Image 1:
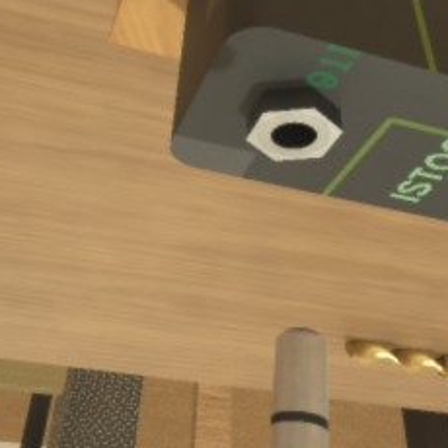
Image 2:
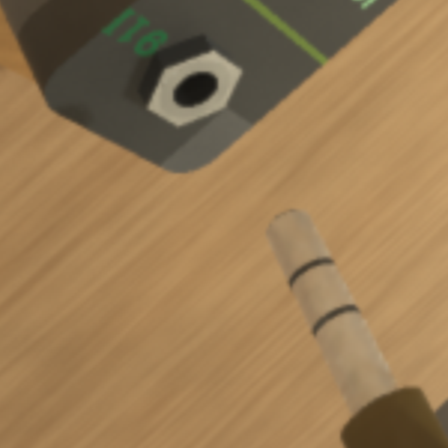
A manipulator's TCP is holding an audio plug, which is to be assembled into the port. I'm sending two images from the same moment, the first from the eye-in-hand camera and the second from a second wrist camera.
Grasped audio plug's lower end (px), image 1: (301, 334)
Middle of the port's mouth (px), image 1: (293, 135)
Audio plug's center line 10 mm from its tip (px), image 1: (299, 430)
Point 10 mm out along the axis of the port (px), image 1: (296, 196)
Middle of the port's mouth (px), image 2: (195, 89)
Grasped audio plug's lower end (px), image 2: (285, 220)
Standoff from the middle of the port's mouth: 0.0273 m
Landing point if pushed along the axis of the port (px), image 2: (205, 90)
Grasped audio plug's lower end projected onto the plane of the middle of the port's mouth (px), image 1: (293, 142)
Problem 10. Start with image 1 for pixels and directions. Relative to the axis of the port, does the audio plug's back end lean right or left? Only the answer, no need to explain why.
Left
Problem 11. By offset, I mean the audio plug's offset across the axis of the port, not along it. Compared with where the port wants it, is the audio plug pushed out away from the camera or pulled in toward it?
Pushed out
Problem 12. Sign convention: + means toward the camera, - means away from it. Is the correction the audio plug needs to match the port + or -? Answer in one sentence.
The correction is +.
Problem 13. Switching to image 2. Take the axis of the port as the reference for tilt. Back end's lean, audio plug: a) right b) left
b
